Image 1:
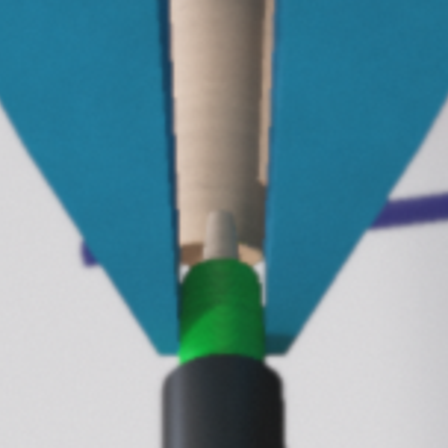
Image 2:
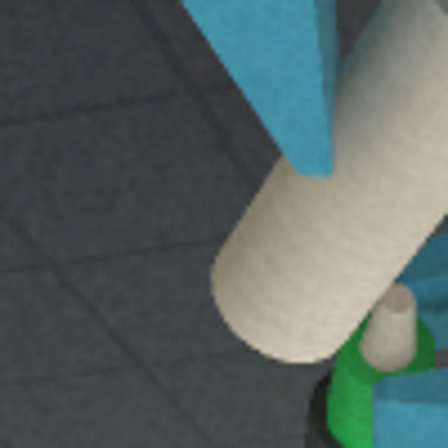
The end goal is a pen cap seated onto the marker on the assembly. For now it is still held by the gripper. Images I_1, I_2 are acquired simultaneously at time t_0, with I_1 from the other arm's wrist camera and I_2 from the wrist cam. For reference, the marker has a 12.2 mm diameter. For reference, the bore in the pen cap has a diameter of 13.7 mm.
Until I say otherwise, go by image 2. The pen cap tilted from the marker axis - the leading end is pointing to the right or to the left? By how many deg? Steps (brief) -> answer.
Leading end at x=281, y=299
30 mm back along its center line: x=409, y=120
If it were straight, that would be at x=292, y=125
The difference has a component of 115.0 px to the right
At about 11.04 px/mm, that's 115.0 / 11.04 = 10.4 mm
Its tail end leans asin(10.4 / 30) = 20° that way, so its leading end points to the left
Final answer: 20° left
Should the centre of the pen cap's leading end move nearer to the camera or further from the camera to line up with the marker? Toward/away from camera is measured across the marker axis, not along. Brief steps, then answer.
Image 2: leading end at x=281, y=299, marker at x=396, y=298
Image 1: leading end at x=213, y=256, marker at x=220, y=218
Let g be the gap along the axis, d the offset away from image 2's camera, and s the offset to the right in image 2
s ≈ -12.2 mm
In image 2 it looks -2.4 mm out along the axis: 0.52 g + 0.85 d + 0.05 s = -2.4
In image 1 it looks -5.4 mm out along the axis: 0.77 g + 0.15 d + 0.61 s = -5.4
Solving: g = 3.5 mm, d = -4.2 mm
Final answer: further
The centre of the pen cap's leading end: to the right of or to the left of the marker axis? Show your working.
Leading end at x=281, y=299, marker at x=396, y=298
Gap along the axis ≈ 3.4 mm
Pushed straight on, it lands at x=280, y=315
Its miss has a component of 113.4 px to the left
Scale that way ≈ 9.32 px/mm
Offset = 113.4 / 9.32 = 12.2 mm
Final answer: left
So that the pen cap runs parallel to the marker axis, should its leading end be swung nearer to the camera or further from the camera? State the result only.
further
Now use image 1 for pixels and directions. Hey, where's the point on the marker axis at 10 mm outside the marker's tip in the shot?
x=220, y=161
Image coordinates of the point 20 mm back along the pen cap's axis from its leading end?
x=218, y=122
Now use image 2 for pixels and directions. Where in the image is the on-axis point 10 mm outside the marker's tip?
x=405, y=247
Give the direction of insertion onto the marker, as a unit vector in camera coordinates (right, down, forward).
[-0.12, 0.35, 0.93]
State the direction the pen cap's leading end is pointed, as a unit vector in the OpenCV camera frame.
[-0.47, 0.40, 0.79]
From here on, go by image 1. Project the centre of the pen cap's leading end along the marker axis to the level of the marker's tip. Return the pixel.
x=213, y=275
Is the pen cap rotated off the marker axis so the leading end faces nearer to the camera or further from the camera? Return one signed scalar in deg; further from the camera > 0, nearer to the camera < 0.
22
